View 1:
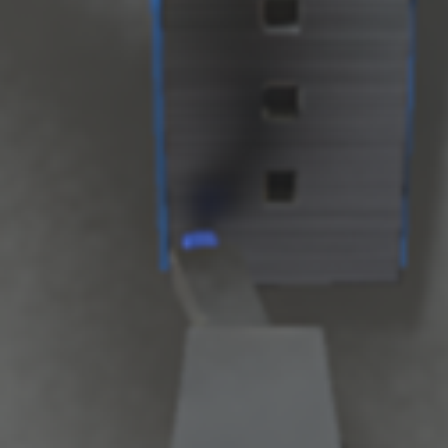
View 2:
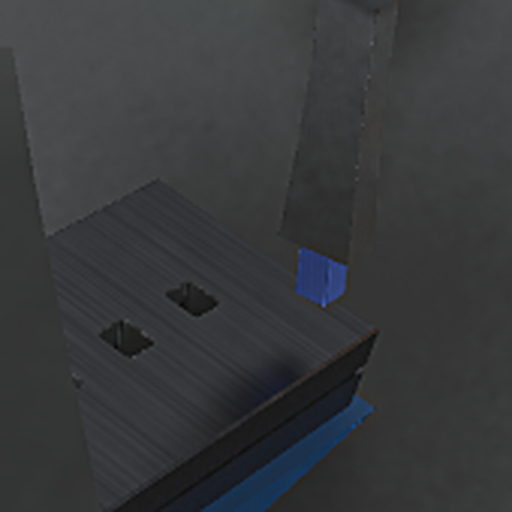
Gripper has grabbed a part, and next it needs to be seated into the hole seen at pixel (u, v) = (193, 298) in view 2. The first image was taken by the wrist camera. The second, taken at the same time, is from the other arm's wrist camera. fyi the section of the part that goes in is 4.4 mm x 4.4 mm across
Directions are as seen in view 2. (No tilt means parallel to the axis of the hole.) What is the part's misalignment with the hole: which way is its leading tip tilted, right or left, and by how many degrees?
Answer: Right, 10.1 degrees
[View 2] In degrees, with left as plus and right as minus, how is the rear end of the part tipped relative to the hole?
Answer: +10.1°
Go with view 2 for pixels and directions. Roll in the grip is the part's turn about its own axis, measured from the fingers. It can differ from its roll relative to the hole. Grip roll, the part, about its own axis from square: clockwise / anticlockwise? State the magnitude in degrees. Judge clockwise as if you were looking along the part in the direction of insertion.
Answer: Can't tell exactly from this view: somewhere between 19.0° clockwise and 11.0° anticlockwise. A closer look or another angle would help.
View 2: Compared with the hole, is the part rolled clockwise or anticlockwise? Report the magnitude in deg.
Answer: Can't tell exactly from this view: somewhere between 6.0° clockwise and 24.0° anticlockwise. A closer look or another angle would help.
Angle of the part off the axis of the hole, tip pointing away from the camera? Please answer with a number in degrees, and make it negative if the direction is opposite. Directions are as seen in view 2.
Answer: -4.9
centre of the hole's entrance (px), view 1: [280, 186]
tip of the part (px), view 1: [198, 246]
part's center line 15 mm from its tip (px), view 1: [215, 287]
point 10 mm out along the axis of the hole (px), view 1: [282, 209]
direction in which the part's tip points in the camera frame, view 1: [-0.22, -0.38, 0.90]
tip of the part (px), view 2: [319, 293]
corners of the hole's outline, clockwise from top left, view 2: [165, 294], [189, 280], [221, 302], [196, 317]
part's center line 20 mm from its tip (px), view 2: [339, 144]
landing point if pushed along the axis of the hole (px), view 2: [305, 332]
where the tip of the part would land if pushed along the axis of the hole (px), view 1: [200, 231]
